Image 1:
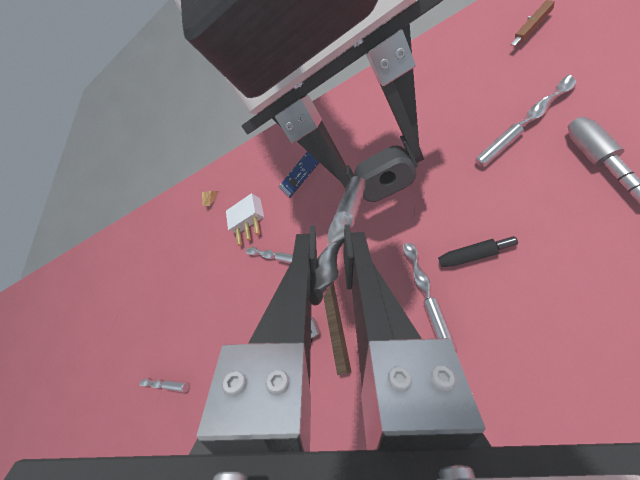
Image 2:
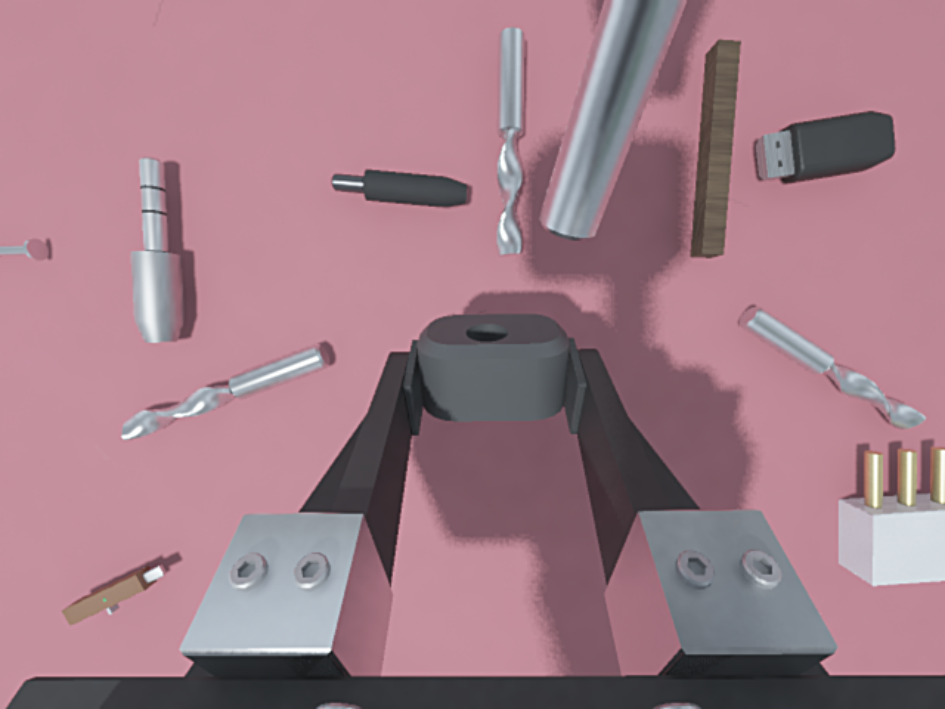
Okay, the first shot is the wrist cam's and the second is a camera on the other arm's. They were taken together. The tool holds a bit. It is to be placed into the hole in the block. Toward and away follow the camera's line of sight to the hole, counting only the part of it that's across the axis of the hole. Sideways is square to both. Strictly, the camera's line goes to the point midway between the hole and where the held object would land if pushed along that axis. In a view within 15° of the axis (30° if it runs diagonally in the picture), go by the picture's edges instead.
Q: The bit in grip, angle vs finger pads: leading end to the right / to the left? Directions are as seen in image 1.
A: right
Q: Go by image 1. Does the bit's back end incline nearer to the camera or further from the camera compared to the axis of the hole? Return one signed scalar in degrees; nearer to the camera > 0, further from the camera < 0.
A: 6
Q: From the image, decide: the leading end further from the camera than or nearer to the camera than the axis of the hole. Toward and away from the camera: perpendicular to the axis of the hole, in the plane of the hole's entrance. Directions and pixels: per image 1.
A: nearer
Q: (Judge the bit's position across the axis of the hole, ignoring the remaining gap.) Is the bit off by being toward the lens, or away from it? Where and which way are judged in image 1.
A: Toward the lens, 19 mm.
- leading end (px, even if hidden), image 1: (357, 183)
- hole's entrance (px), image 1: (387, 178)
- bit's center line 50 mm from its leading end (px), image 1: (332, 251)
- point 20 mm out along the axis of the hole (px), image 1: (394, 197)
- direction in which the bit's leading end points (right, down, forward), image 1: [0.26, -0.63, 0.74]
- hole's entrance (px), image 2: (487, 332)
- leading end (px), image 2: (565, 231)
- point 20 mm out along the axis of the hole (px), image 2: (485, 244)
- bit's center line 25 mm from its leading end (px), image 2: (636, 24)
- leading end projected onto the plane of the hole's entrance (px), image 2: (553, 383)
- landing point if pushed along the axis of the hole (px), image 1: (352, 158)
